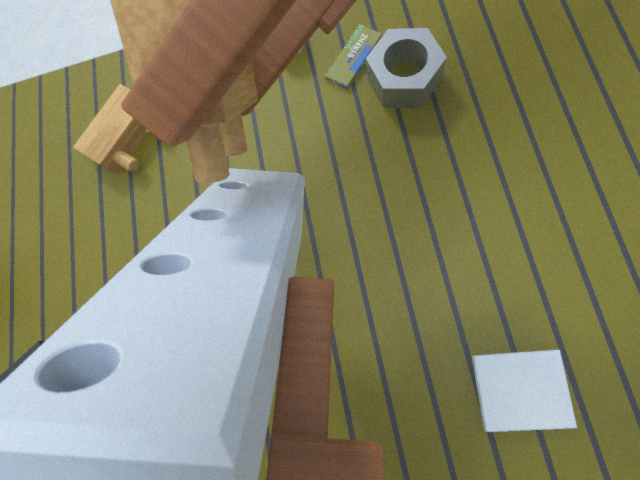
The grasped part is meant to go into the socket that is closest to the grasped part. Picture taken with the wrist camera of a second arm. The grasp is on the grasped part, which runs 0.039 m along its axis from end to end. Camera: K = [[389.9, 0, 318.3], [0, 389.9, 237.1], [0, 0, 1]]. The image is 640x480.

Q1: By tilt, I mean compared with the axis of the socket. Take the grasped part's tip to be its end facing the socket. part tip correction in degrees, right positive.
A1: -9.6
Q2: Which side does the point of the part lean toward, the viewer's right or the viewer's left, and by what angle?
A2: The viewer's right, 9.6°
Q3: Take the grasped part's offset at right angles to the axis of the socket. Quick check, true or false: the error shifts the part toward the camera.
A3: True
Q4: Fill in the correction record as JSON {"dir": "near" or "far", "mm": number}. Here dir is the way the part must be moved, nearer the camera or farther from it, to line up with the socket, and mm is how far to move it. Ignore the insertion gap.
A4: {"dir": "far", "mm": 4}
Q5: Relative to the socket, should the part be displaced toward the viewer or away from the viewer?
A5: Away from the viewer
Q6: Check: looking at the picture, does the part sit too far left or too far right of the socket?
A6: Too far right
